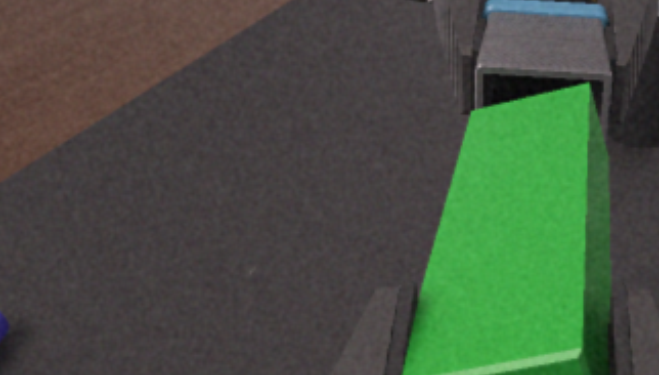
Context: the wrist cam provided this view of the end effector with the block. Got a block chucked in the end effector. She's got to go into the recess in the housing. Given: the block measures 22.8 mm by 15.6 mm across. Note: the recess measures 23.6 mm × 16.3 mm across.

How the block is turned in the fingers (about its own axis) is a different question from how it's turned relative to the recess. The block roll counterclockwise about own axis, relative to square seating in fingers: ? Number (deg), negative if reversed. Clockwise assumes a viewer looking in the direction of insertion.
16

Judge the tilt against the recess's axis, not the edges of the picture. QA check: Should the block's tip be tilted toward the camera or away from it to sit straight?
The tip should be tilted 4° away from the camera.

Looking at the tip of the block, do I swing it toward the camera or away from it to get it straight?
Away

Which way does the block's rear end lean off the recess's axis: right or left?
left

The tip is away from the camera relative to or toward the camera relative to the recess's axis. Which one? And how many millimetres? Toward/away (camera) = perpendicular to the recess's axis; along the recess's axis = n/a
0.0 mm

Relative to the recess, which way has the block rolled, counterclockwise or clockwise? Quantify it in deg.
18 deg counterclockwise

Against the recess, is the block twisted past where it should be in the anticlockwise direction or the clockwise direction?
anticlockwise
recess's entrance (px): x=542, y=117
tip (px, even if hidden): x=541, y=133
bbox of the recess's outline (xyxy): [482, 73, 604, 159]
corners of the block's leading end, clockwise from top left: x=477, y=111, x=586, y=86, x=604, y=153, x=499, y=177
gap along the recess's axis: 8.7 mm
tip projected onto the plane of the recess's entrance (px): x=542, y=117
